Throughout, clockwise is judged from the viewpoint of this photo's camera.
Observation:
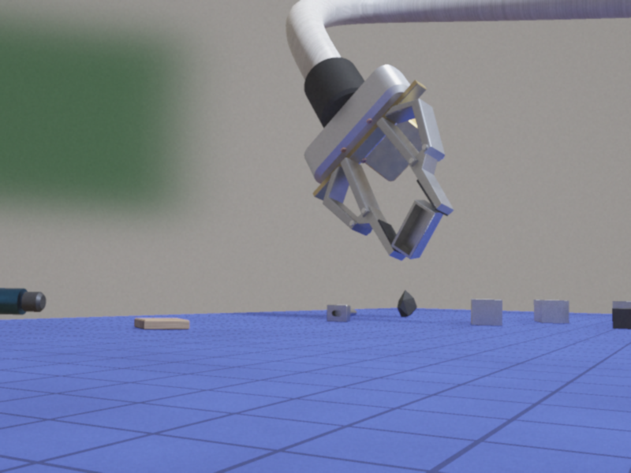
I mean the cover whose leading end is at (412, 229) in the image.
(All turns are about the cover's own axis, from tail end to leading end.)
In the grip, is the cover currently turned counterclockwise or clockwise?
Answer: counterclockwise

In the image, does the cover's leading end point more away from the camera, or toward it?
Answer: toward
